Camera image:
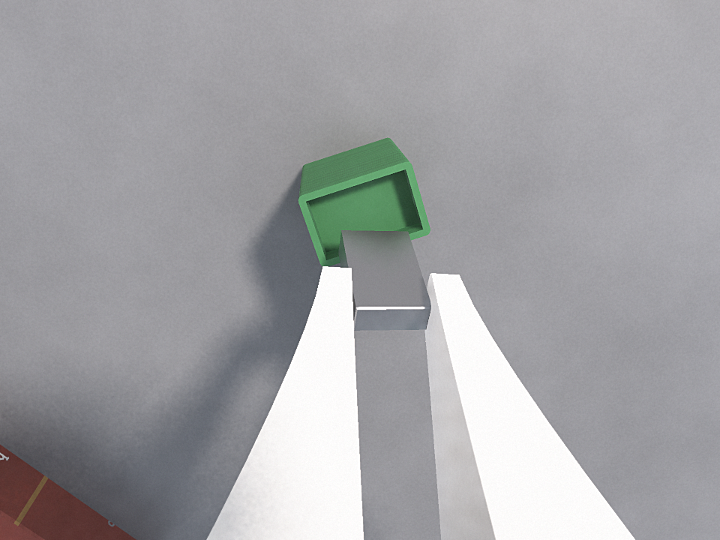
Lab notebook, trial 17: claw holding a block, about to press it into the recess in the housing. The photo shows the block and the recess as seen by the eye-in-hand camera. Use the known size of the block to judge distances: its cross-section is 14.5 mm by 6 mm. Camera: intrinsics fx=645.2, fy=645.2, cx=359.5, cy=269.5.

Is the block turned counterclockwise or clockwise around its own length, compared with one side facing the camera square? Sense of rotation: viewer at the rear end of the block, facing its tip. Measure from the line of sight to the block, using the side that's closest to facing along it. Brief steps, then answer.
Across its tip, its midline runs from (339, 240) to (405, 241)
Square to the camera, that would run from (340, 249) to (405, 233)
So it's rolled about 19° clockwise
So: Clockwise
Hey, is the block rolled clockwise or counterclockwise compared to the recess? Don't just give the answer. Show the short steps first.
Across its tip, its midline runs from (339, 240) to (405, 241)
Matched to the recess, that would run from (340, 250) to (405, 231)
So it's rolled about 22° clockwise
So: Clockwise
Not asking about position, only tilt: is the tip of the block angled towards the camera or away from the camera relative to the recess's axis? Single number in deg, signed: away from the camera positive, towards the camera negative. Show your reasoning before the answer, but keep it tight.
If it were straight, the block would be seen about 17° from end-on
It's seen about 39° from end-on
Its rear end leans 39 - 17 = 22° away from the camera, so its tip points towards the camera
So: -22
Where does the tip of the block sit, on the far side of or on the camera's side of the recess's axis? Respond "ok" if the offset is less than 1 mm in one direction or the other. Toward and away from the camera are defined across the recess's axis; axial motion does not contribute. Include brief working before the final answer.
Tip at (372, 241), recess at (365, 215)
Gap along the axis ≈ 2.9 mm
Pushed straight in, it lands at (371, 237)
Its miss has a component of 22.9 px away from the camera
Scale that way ≈ 4.42 px/mm
Offset = 22.9 / 4.42 = 5.2 mm
So: Far side
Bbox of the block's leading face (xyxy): [338, 229, 407, 252]
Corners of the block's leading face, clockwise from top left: (341, 229), (407, 230), (403, 252), (338, 251)
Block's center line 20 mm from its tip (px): (388, 304)
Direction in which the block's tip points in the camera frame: [-0.14, -0.64, 0.75]
